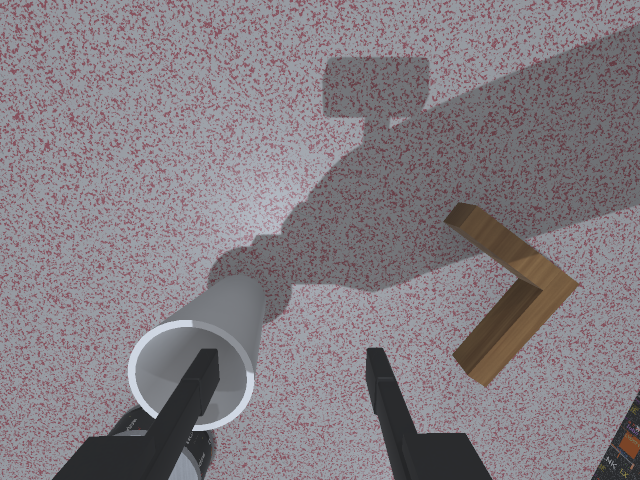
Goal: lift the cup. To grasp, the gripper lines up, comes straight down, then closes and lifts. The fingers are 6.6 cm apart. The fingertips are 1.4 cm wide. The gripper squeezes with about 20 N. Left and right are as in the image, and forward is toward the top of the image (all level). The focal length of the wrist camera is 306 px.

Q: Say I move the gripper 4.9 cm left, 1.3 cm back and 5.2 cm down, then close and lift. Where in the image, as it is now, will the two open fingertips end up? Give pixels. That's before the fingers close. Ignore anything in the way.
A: (167, 333) and (274, 332)

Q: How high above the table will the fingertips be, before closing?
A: 4.9 cm

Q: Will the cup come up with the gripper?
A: Yes.

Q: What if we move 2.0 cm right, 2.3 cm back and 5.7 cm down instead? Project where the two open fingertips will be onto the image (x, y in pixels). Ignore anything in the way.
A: (280, 342) and (381, 341)

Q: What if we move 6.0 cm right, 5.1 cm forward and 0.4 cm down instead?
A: (355, 251) and (507, 251)

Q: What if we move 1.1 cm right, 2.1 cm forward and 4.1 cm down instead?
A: (259, 288) and (375, 288)

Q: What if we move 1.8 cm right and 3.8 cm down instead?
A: (271, 324) and (386, 324)
